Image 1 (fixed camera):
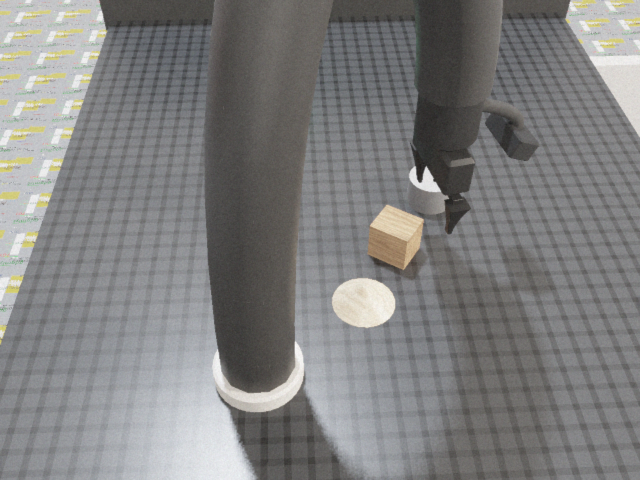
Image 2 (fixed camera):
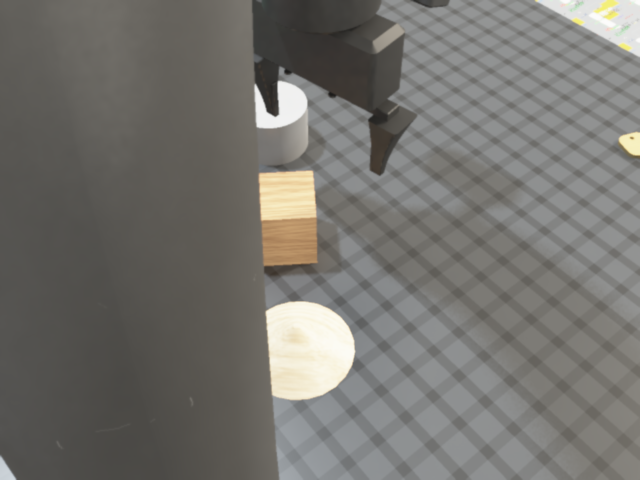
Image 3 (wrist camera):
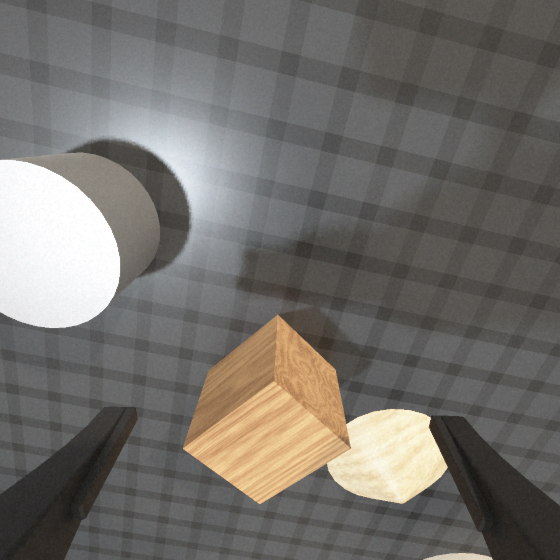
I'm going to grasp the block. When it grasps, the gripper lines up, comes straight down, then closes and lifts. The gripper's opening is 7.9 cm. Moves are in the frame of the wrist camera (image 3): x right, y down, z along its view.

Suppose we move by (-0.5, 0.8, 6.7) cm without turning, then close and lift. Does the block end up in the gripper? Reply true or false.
true

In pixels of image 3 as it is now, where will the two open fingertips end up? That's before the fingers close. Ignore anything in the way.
(185, 375) and (356, 380)

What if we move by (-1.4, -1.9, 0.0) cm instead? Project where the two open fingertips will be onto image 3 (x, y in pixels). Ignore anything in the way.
(86, 342) and (377, 349)
